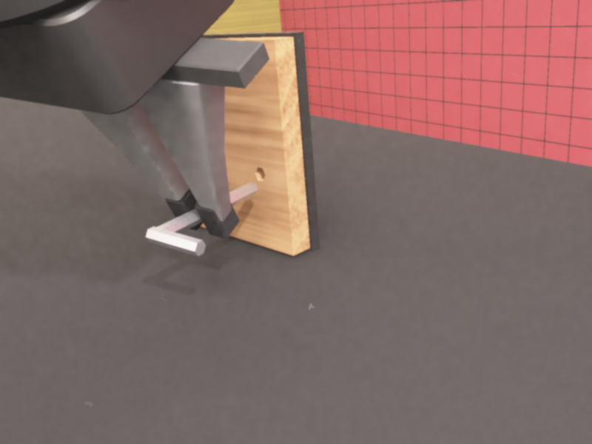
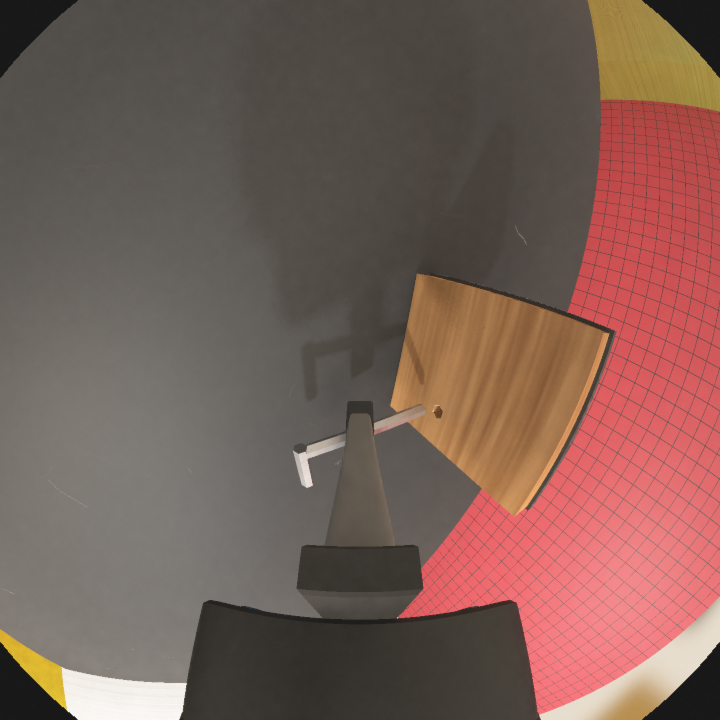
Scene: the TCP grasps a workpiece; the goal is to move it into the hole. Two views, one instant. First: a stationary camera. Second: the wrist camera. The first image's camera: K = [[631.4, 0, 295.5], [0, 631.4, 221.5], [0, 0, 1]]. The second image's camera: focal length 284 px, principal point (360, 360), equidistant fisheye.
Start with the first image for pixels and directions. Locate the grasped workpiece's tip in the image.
(253, 188)
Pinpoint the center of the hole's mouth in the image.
(260, 173)
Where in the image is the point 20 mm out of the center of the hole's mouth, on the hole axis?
(221, 186)
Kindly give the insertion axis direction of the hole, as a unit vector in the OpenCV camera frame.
[0.70, -0.29, 0.65]
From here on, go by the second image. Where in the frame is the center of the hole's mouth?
(437, 411)
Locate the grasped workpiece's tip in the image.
(422, 408)
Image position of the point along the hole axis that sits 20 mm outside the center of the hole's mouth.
(401, 420)
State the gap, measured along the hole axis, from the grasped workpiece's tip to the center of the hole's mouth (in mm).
4.7
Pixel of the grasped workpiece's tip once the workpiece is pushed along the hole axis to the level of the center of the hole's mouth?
(430, 407)
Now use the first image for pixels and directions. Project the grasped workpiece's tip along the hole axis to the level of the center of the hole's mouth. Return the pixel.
(261, 185)
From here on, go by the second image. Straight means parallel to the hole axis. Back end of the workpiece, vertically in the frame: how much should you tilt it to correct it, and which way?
9°, up
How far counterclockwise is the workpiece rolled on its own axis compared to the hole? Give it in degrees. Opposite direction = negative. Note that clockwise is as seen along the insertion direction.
-5
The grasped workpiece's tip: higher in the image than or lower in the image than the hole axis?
Higher
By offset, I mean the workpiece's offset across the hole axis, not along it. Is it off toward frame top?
Yes
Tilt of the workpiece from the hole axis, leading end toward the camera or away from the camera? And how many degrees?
8 degrees toward
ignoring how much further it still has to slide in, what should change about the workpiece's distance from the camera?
make it closer
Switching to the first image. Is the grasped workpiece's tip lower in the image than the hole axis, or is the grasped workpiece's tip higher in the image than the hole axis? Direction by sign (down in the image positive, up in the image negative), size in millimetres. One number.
4.6
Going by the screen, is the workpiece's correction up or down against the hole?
The correction is up on the screen.
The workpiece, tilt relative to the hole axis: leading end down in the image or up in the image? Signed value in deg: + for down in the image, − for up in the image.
-5
